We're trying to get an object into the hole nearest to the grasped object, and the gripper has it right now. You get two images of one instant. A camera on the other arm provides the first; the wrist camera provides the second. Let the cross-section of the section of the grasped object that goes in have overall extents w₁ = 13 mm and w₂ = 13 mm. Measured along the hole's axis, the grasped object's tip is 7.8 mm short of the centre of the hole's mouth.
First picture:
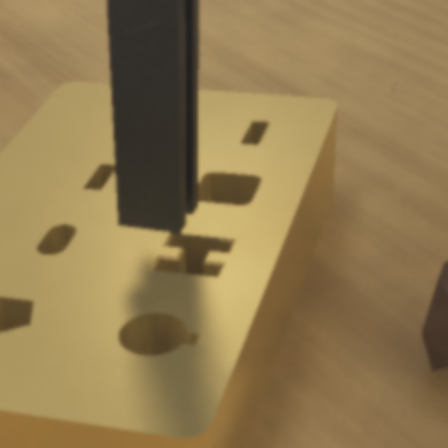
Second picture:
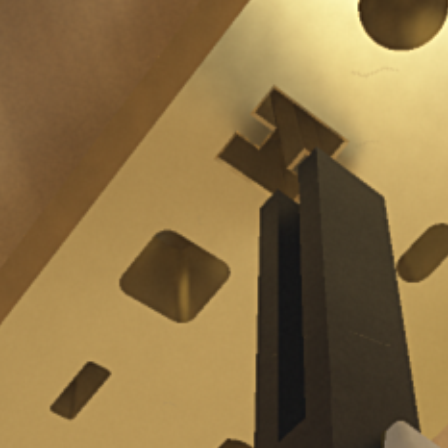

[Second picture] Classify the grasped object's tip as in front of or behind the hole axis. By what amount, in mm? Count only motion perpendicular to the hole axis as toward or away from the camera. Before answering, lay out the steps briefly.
The second picture: tip at (322, 202), hole at (282, 150)
The first picture: tip at (158, 216), hole at (193, 254)
Let g be the gap along the axis, d the offset away from the second picture's camera, and s the offset to the right in the second picture
s ≈ 4.0 mm
In the second picture it looks 8.5 mm out along the axis: 0.43 g + 0.9 d - 0.03 s = 8.5
In the first picture it looks 8.0 mm out along the axis: 0.84 g + 0.45 d - 0.29 s = 8.0
Solving: g = 7.8 mm, d = 5.9 mm
Answer: 5.9 mm behind
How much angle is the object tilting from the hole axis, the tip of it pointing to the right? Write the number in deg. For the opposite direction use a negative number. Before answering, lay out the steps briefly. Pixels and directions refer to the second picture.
Tip at (322, 202)
50 mm back along its center line: (337, 441)
If it were straight, that would be at (378, 418)
The difference has a component of 45.3 px to the left
At about 9.19 px/mm, that's 45.3 / 9.19 = 4.9 mm
Its back end leans asin(4.9 / 50) = 6° that way, so its tip points to the right
Answer: 6
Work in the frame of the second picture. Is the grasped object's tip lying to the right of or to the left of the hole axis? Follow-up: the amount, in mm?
4.0 mm right
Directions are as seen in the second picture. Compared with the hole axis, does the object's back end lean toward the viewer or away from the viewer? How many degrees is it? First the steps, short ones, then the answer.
If it were straight, the object would be seen about 29° from end-on
It's seen about 31° from end-on
Its back end leans 31 - 29 = 2° away from the viewer, so its tip points toward the viewer
Answer: 2 degrees away
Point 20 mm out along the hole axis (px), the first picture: (187, 165)
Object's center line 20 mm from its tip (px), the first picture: (156, 118)
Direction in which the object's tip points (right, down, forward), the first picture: [0.00, 0.79, 0.62]
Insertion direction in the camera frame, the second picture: [-0.16, -0.59, 0.79]
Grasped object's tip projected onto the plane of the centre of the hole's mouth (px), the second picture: (315, 178)
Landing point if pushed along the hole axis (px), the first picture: (161, 249)
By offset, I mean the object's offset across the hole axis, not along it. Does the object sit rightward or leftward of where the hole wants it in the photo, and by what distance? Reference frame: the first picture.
Leftward, 6.4 mm
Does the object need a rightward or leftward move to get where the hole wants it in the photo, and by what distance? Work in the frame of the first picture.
Rightward, 6.4 mm
